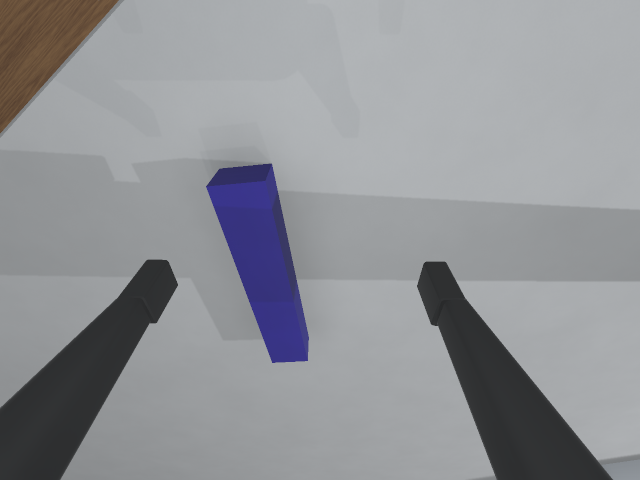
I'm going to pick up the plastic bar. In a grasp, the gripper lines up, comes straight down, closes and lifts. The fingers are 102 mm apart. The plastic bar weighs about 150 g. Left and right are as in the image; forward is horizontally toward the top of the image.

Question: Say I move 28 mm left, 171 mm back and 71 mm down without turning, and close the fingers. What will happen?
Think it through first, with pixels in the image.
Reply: Open fingertips: (229, 350) and (333, 351)
Their height above the table: 15 mm
Way in: clear.
The fingers overlap it by 11 mm from their tips.
Width at the pads: 34 mm
Once gripped, the pads press on it head-on.
Weight: about 150 g
Center of mass: (272, 283), 91 mm horizontally from the middle of where it's gripped
The pads can hold that.
Answer: It's held firmly, and lifts cleanly.

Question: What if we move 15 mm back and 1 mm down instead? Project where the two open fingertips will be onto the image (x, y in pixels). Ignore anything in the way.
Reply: (185, 295) and (411, 297)

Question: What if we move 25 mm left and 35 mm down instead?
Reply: (154, 225) and (351, 227)
